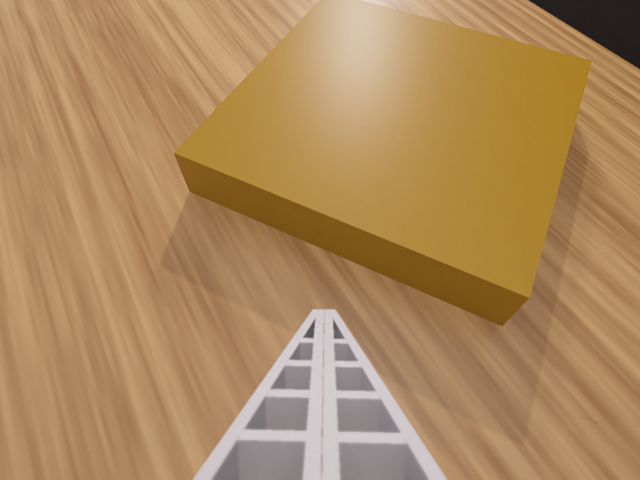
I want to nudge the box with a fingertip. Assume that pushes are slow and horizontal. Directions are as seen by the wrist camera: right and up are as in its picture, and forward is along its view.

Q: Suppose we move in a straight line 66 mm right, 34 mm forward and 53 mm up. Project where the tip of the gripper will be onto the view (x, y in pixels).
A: (480, 175)

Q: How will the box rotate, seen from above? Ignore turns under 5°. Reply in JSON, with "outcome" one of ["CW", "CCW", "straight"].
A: {"outcome": "CCW"}
